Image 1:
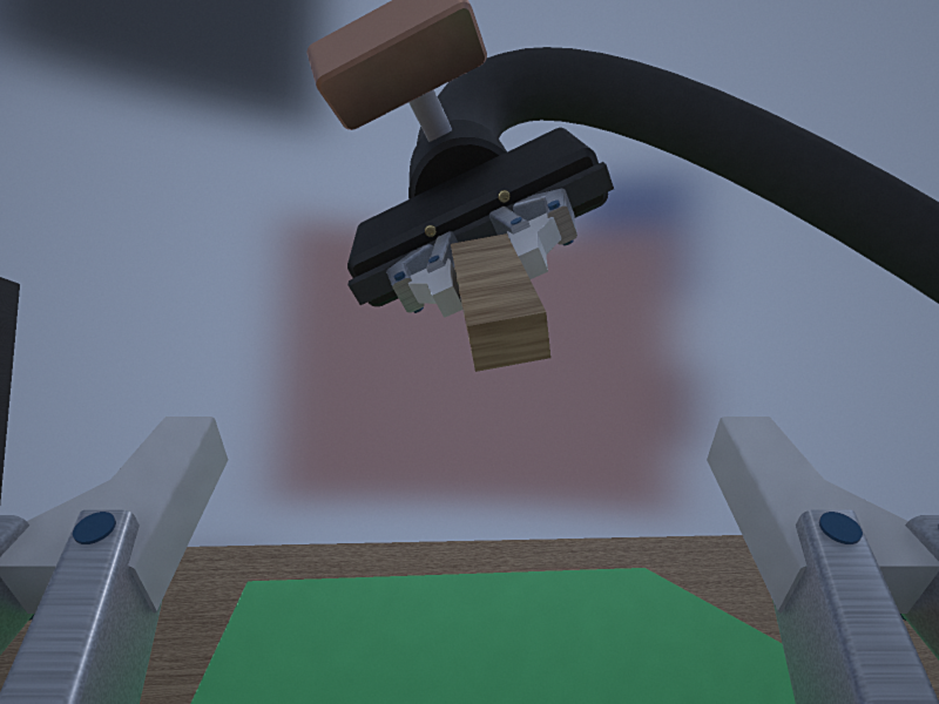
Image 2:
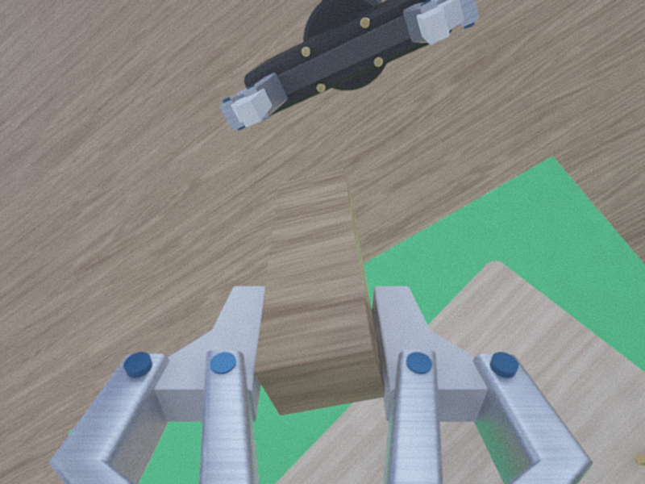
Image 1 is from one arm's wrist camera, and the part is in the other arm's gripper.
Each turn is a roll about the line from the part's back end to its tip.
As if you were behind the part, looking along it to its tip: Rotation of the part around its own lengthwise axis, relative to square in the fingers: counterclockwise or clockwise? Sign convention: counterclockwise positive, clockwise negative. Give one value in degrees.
+15.5
